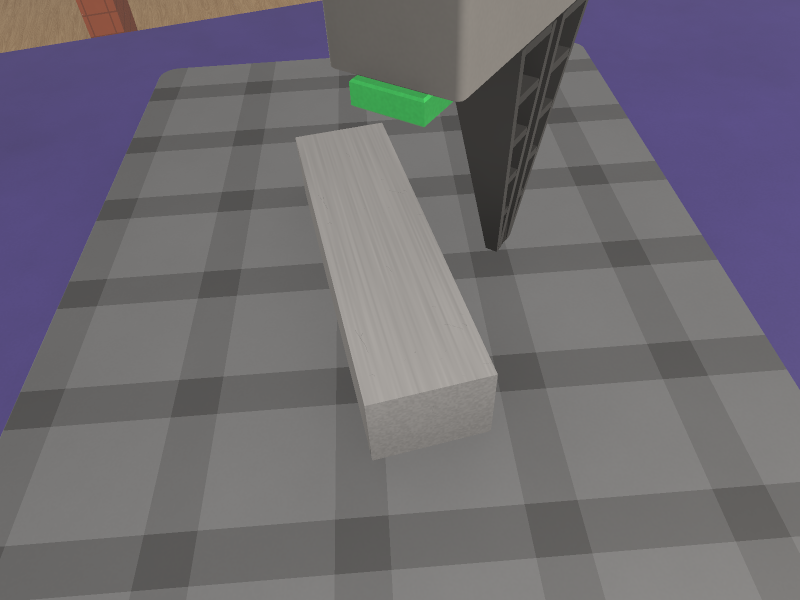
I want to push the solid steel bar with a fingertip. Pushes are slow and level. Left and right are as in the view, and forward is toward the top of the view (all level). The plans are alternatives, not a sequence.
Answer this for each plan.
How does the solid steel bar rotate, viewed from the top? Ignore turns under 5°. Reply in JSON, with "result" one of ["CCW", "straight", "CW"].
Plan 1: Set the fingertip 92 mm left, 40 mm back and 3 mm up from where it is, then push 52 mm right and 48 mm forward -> {"result": "CW"}
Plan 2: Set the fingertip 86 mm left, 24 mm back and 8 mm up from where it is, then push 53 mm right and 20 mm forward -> {"result": "CW"}
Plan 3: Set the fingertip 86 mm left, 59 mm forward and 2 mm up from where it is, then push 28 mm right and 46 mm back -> {"result": "straight"}
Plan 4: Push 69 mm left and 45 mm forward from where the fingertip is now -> {"result": "CCW"}
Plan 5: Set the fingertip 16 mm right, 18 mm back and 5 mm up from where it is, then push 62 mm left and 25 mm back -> {"result": "CW"}
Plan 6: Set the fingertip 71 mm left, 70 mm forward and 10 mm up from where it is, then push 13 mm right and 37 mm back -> {"result": "straight"}
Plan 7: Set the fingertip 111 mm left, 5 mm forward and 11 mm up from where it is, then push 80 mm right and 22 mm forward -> {"result": "CW"}
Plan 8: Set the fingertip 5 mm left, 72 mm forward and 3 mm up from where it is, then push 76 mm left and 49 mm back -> {"result": "CCW"}
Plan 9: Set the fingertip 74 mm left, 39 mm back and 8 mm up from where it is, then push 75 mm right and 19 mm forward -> {"result": "CCW"}
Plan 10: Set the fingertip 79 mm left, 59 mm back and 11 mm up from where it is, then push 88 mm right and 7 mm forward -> {"result": "CCW"}
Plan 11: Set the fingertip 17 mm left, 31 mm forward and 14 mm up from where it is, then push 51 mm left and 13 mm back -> {"result": "CCW"}
